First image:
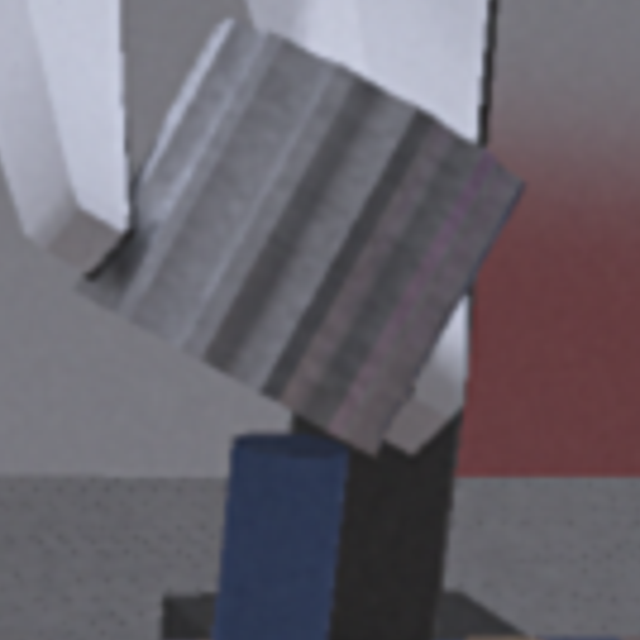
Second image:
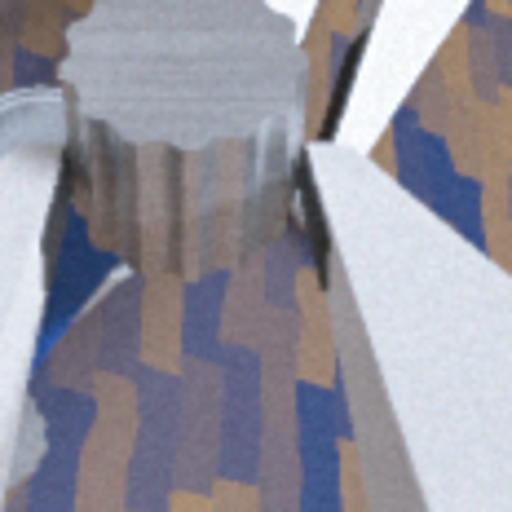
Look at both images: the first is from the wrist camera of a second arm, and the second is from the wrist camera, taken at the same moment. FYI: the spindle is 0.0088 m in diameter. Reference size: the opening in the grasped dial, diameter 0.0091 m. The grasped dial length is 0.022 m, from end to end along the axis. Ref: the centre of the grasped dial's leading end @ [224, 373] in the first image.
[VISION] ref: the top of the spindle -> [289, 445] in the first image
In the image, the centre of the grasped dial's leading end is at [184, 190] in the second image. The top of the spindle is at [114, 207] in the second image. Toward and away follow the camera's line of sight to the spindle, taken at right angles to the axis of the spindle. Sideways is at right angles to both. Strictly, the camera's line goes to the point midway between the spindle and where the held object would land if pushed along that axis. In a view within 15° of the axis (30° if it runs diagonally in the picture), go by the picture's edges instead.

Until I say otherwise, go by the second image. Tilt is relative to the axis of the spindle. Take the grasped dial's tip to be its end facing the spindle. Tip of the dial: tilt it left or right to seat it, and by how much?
Left by 23°
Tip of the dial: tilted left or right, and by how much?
Right by 23°
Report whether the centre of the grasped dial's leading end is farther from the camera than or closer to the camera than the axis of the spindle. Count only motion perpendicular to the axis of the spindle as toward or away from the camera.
farther
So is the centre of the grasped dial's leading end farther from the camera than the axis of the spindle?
yes
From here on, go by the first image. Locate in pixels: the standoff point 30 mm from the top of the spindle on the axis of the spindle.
[331, 36]
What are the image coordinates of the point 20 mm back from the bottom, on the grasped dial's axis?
[359, 130]
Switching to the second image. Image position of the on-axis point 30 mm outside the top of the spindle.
[234, 44]
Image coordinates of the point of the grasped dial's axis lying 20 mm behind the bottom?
[184, 68]
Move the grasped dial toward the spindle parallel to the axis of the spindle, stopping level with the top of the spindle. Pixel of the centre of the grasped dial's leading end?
[163, 216]
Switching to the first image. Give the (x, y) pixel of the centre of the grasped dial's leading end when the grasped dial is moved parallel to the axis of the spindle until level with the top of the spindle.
[217, 447]
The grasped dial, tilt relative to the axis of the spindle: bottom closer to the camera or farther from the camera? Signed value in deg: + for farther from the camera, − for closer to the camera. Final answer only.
-11
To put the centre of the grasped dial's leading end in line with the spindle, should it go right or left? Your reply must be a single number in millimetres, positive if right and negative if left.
5.4
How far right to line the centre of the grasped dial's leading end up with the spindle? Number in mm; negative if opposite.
5.4
